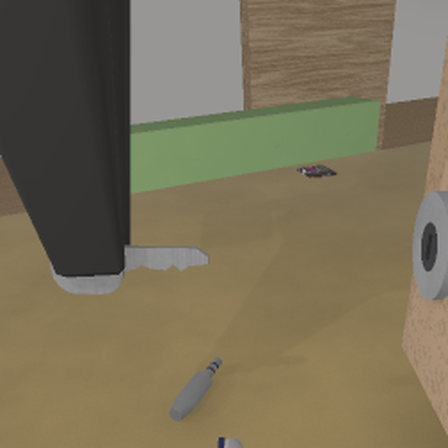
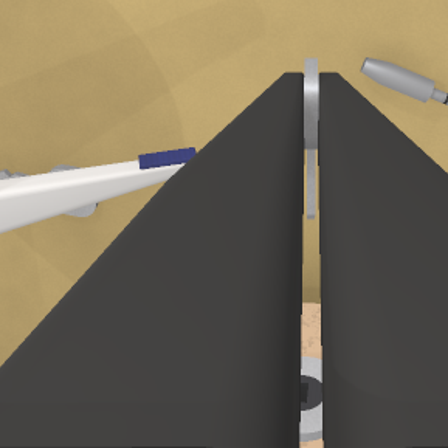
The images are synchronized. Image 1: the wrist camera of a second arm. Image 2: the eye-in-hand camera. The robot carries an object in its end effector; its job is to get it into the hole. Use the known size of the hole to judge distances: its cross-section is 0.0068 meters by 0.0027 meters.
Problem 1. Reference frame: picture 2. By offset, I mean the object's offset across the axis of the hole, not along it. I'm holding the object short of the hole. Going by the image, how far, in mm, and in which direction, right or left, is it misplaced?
2.2 mm, right

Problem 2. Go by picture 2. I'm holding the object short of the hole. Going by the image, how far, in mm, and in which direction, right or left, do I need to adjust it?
2.2 mm, left

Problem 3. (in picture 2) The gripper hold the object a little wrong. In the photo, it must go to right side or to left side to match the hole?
Left side

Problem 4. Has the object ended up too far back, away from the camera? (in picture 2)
Yes

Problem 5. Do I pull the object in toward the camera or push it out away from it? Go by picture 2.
Pull it in toward the camera, 0.9 mm.

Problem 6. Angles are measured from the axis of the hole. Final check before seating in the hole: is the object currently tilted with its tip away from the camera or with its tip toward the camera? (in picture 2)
It is tilted with its tip 3° away from the camera.

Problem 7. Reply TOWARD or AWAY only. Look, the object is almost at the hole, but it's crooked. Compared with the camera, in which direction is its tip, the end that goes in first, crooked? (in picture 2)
AWAY
